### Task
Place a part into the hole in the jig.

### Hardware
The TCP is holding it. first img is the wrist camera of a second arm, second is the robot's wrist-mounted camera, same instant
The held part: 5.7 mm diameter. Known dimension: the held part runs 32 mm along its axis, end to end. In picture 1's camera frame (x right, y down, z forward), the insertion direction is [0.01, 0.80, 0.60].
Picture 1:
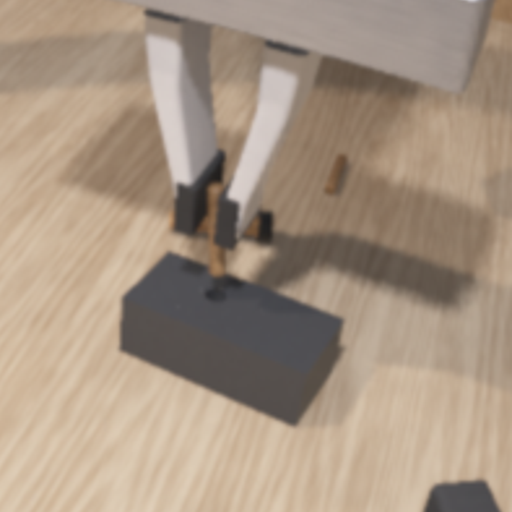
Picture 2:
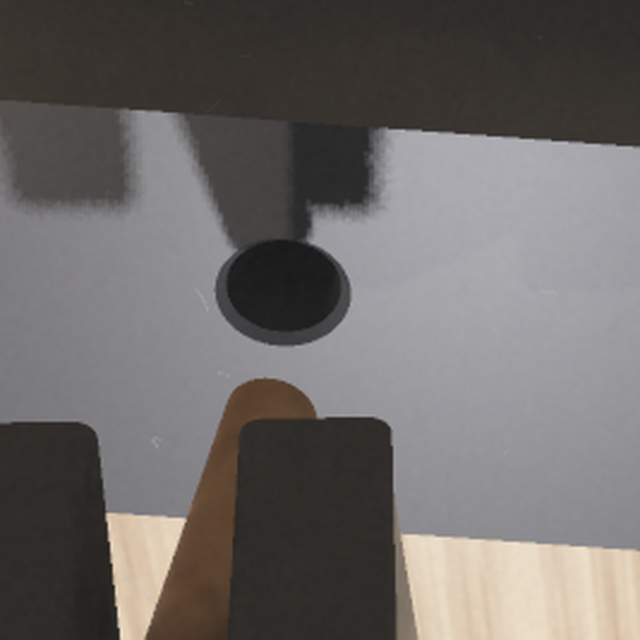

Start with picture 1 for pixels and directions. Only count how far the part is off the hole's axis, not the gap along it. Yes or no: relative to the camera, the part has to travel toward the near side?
No

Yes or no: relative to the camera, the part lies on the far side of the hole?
No

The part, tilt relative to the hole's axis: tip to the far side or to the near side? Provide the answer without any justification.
Near side

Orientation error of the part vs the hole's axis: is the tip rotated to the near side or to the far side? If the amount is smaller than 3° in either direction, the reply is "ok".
Near side

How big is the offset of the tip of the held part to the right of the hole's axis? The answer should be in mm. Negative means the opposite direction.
-0.4

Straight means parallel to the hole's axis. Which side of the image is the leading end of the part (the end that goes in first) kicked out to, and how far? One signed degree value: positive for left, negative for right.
-6°
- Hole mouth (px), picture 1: (216, 294)
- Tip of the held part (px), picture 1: (217, 272)
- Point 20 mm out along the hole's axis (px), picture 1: (221, 246)
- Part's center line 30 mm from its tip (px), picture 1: (216, 193)
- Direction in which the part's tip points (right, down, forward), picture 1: [0.09, 0.86, 0.50]
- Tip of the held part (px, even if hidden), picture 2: (273, 410)
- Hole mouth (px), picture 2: (283, 292)
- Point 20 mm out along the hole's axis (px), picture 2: (262, 516)
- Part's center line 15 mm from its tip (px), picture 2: (218, 582)
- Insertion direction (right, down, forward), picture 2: [0.03, -0.48, 0.88]
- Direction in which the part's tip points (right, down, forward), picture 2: [0.16, -0.42, 0.89]
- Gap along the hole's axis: 9.9 mm
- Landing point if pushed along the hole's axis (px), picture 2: (282, 306)
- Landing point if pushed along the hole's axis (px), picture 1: (214, 295)
